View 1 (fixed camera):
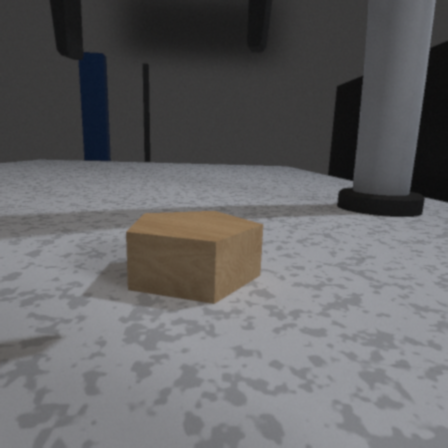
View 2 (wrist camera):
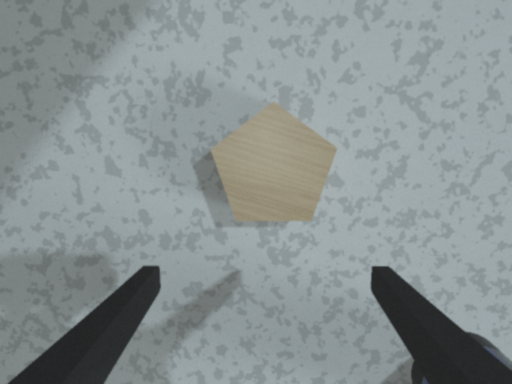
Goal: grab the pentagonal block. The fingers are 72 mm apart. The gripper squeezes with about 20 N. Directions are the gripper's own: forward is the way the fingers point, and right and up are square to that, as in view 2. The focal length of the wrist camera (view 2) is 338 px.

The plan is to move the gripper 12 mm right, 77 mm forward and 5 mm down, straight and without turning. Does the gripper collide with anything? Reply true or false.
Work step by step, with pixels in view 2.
Path of the gripper's tip: (264, 277) to (285, 225)
Height above the table: 98 mm to 22 mm
Nothing is in the way.
Answer: false
